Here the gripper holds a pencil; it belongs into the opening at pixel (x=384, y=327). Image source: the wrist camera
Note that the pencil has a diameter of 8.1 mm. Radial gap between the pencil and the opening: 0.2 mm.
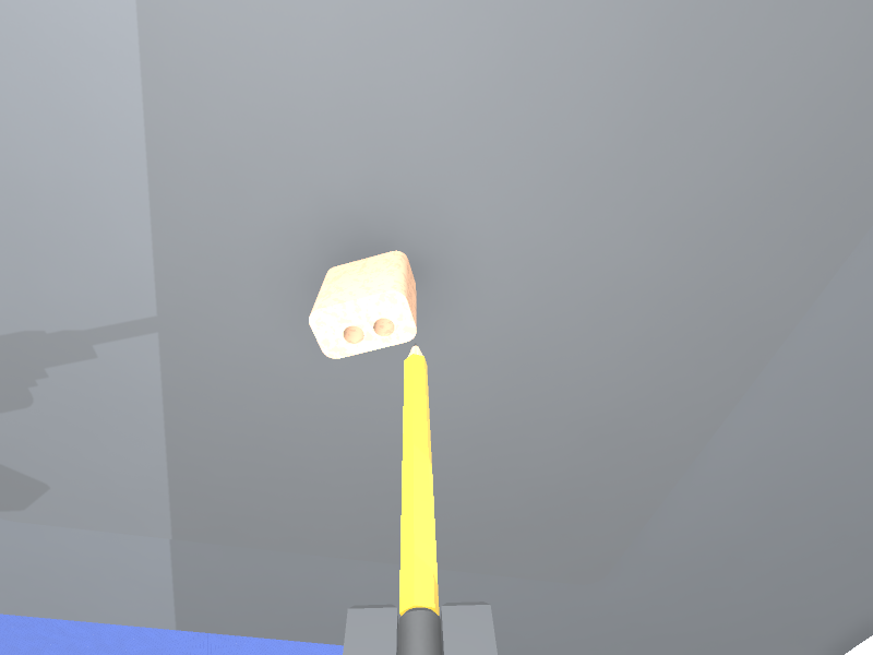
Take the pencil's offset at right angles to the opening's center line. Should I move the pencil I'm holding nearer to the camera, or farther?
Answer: I should move it farther.
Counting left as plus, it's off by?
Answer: -12.4 mm
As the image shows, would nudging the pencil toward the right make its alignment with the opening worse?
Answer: Yes
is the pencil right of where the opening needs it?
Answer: yes
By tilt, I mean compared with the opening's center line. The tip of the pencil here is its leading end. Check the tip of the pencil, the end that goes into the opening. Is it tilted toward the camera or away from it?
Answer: Toward the camera
